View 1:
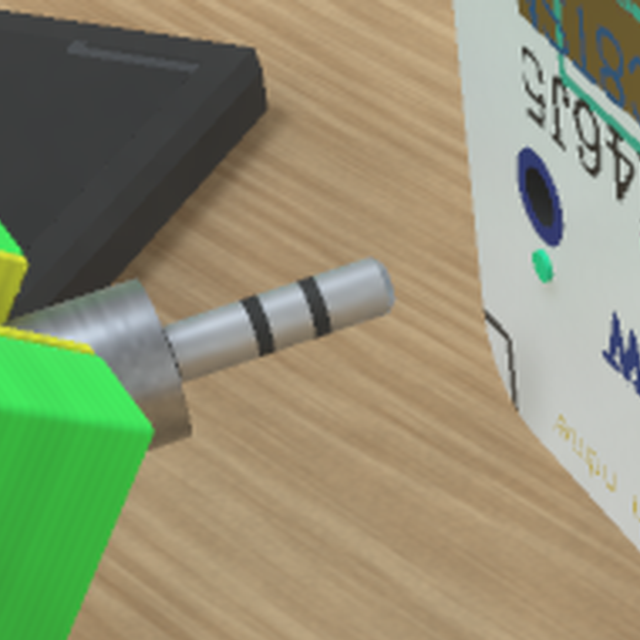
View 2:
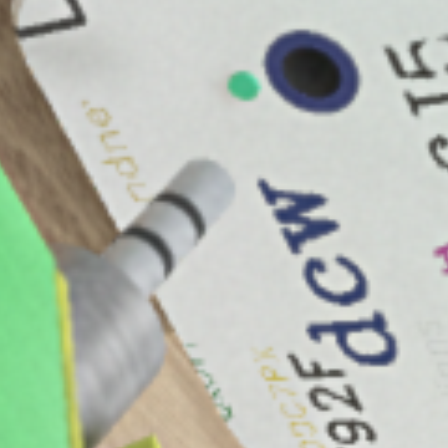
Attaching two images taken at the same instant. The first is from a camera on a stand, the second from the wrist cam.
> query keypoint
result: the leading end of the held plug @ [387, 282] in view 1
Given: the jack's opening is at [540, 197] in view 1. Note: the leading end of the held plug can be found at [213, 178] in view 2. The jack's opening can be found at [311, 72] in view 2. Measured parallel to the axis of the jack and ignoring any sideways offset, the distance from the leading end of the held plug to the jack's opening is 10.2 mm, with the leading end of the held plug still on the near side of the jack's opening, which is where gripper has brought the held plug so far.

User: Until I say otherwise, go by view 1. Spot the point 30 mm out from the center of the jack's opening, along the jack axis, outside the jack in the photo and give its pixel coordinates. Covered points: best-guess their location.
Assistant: [67, 352]
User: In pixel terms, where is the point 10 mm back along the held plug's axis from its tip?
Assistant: [227, 336]
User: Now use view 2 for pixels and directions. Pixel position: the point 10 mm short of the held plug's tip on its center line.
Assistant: [124, 276]
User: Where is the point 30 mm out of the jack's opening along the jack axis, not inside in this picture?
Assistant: [101, 411]
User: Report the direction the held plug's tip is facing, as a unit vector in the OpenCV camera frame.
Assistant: [0.56, -0.57, 0.60]
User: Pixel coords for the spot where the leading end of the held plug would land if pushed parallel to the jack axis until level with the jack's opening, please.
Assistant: [277, 78]
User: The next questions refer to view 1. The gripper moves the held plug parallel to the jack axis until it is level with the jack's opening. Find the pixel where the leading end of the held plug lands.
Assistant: [542, 231]
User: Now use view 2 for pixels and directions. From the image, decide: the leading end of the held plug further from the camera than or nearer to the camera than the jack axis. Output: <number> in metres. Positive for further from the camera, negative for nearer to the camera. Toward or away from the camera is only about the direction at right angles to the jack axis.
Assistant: +0.0018
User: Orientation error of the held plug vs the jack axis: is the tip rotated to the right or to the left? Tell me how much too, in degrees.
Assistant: 7 degrees right
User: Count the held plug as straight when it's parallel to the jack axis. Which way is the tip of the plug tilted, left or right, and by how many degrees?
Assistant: Right, 7 degrees
